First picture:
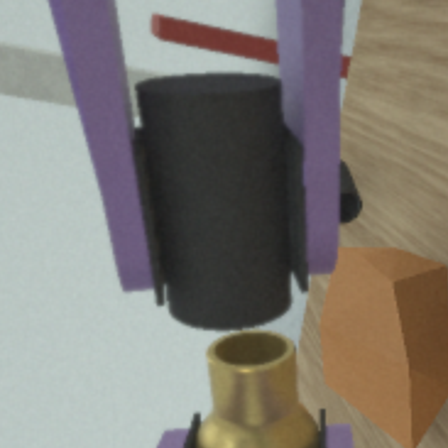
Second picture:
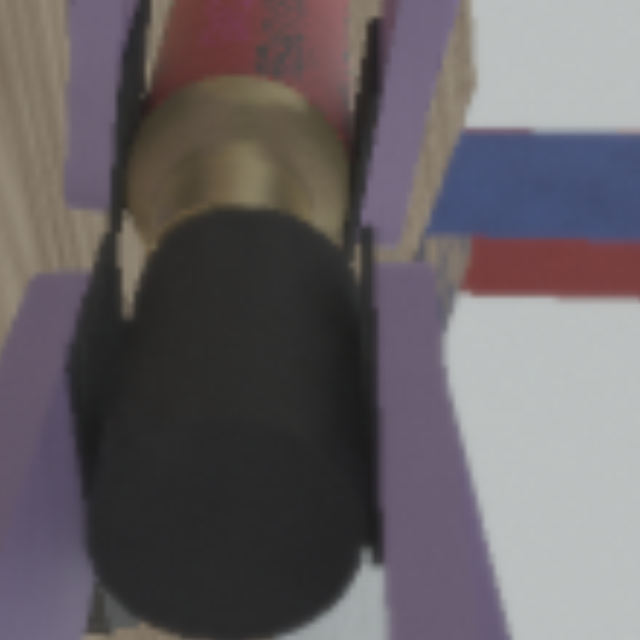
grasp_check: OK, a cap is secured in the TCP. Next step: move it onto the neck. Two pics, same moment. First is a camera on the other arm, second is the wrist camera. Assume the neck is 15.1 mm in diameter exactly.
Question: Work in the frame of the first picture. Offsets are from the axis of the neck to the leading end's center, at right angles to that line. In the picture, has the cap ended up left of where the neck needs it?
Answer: Yes
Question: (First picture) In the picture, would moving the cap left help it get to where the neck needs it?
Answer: No
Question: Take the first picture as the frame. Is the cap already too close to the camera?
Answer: Yes
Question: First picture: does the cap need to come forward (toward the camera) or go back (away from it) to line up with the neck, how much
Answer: back, 2.3 mm
